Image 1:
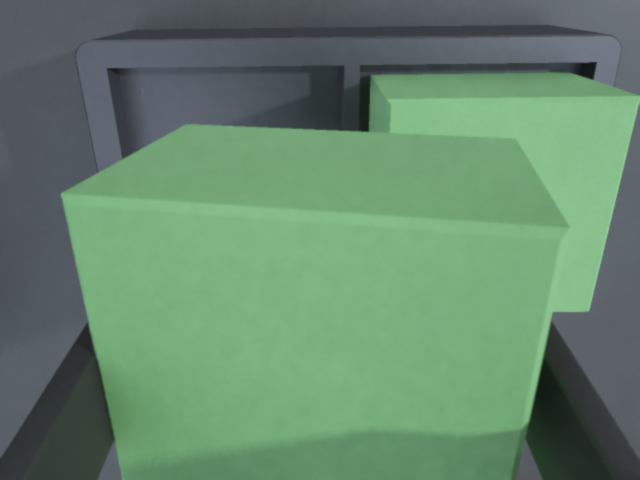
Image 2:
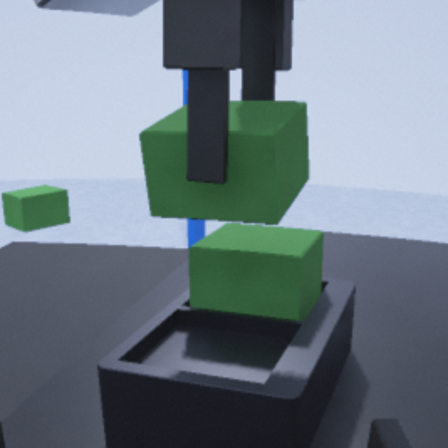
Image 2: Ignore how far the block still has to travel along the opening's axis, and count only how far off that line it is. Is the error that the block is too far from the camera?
Yes

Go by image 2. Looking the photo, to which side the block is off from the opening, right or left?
Right

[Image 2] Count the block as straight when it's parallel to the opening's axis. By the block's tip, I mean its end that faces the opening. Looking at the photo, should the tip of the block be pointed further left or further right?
It should be pointed further left.

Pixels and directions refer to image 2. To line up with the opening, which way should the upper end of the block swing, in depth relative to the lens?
Away from the lens

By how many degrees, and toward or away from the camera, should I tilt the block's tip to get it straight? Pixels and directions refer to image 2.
10.0 degrees, toward the camera.

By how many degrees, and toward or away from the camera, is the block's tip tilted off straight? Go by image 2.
10.0 degrees, away from the camera.
